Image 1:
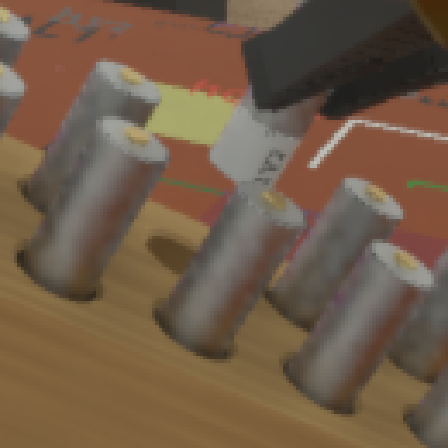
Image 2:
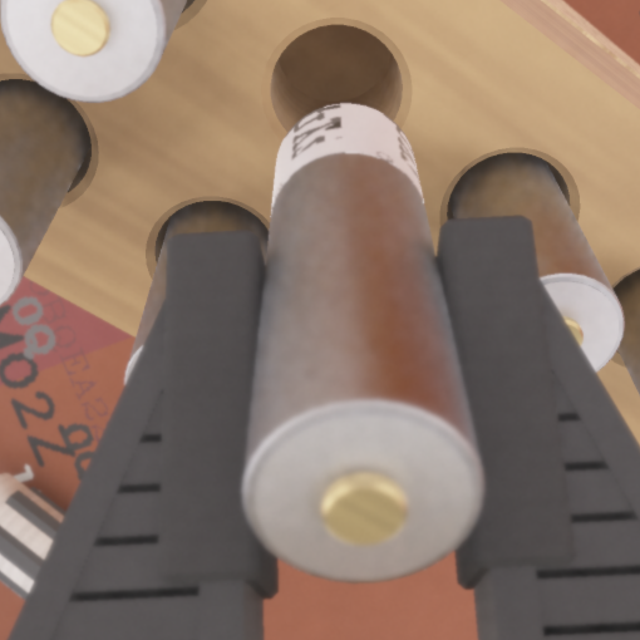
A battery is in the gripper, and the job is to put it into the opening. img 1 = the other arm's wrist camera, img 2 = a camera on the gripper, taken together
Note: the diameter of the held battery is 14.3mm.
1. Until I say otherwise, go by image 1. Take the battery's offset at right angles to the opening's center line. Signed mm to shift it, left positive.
0.7 mm

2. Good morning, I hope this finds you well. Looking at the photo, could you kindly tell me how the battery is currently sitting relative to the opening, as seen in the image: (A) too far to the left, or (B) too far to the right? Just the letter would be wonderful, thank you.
B

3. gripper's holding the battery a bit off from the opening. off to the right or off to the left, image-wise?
to the right
